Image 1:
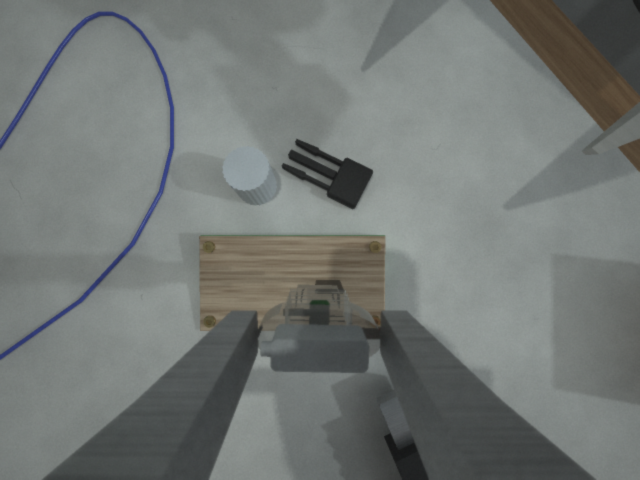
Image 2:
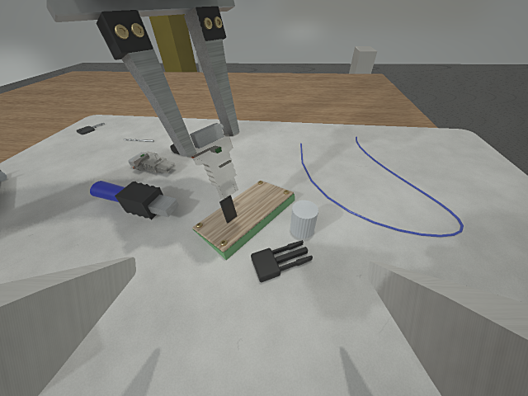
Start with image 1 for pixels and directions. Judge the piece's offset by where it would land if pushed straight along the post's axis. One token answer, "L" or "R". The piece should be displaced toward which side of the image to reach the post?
R
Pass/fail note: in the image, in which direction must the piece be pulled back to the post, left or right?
Right
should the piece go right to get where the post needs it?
yes
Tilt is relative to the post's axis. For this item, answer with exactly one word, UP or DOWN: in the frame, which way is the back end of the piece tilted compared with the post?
DOWN
